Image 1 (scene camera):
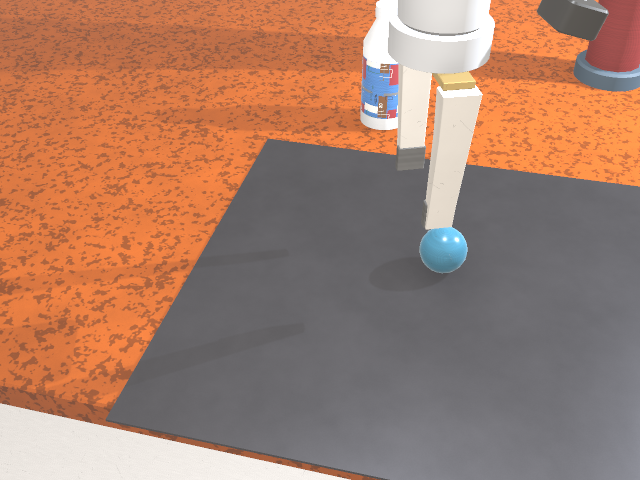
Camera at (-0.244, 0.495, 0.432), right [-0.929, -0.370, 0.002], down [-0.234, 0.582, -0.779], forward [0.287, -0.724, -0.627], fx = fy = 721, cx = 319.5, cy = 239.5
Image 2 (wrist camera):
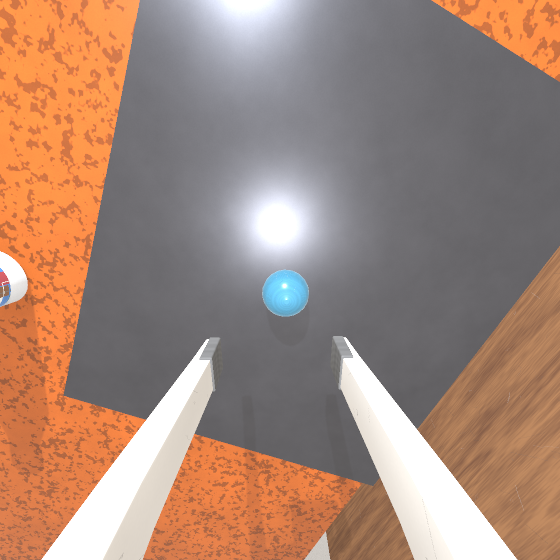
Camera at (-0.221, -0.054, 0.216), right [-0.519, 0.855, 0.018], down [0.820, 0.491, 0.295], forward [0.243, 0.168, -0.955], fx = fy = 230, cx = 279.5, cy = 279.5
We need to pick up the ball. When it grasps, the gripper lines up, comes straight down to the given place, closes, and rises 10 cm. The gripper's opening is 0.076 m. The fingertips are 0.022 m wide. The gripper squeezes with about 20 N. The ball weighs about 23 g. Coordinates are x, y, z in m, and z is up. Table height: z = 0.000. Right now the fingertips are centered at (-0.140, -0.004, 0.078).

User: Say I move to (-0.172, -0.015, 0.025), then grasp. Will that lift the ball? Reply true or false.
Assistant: true
